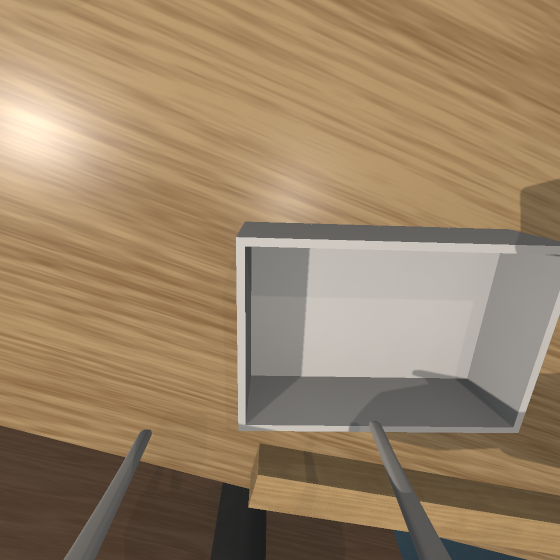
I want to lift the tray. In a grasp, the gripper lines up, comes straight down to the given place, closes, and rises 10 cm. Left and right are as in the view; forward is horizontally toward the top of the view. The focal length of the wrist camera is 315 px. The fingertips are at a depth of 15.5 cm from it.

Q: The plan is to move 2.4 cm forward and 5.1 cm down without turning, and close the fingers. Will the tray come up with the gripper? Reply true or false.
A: true
